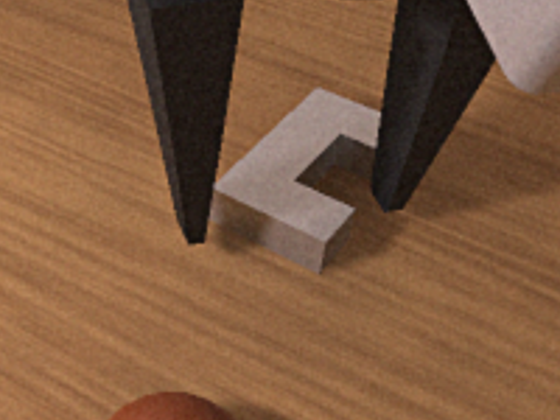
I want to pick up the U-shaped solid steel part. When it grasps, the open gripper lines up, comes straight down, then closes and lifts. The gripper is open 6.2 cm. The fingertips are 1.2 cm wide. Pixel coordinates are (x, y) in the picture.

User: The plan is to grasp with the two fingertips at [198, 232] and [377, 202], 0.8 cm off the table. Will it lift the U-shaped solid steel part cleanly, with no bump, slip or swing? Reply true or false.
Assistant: true
